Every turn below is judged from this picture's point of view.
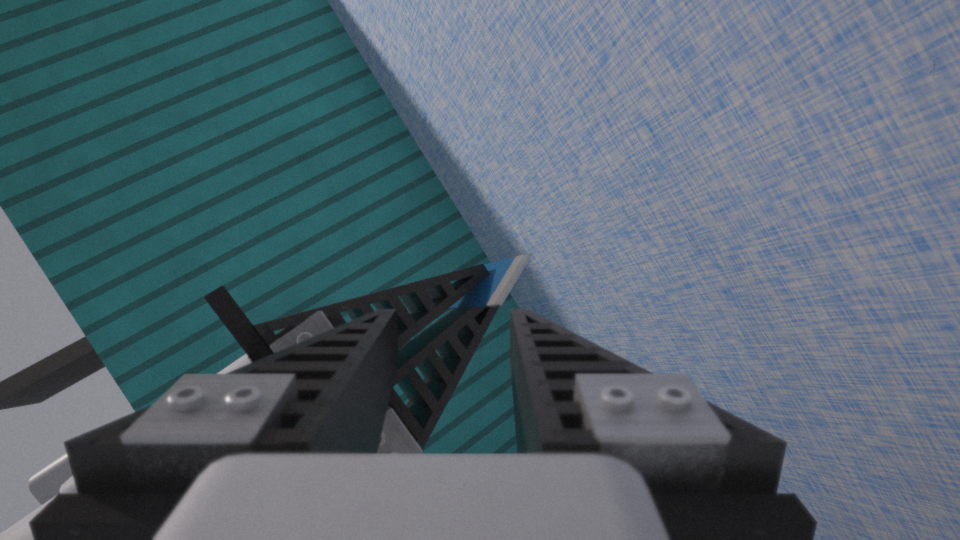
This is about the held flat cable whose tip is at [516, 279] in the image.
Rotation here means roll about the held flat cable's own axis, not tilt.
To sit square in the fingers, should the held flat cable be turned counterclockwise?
No
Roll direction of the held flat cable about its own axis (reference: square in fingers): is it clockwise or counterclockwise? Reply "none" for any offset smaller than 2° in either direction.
Counterclockwise
